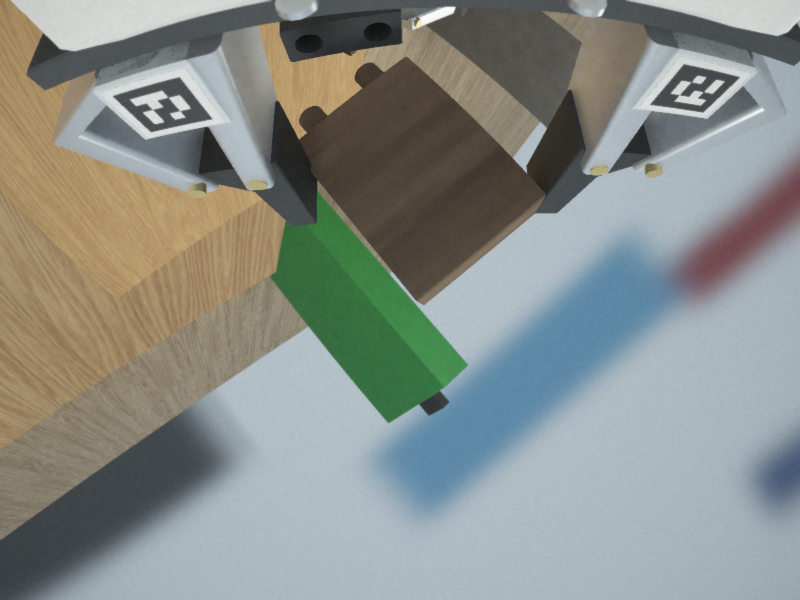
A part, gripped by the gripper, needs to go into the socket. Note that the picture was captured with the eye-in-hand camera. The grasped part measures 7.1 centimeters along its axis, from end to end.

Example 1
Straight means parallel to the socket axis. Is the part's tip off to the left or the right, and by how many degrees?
The left, 30°
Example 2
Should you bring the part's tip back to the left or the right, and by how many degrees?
The right, 30°
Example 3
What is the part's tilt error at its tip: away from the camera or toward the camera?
The tip is off by 4° away from the camera.
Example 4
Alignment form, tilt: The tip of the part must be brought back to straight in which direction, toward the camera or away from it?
The tip must be brought back 4° toward the camera.
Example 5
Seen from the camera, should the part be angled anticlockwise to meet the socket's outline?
No
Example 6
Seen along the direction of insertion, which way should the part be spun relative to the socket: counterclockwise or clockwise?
It should be spun clockwise.
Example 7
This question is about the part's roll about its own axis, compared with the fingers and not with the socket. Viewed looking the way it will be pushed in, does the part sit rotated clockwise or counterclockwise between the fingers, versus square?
counterclockwise
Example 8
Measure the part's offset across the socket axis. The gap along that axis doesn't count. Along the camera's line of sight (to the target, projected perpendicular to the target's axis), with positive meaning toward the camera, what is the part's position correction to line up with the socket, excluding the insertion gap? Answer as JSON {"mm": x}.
{"mm": 7.7}
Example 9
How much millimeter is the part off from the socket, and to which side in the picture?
4.2 mm to the left
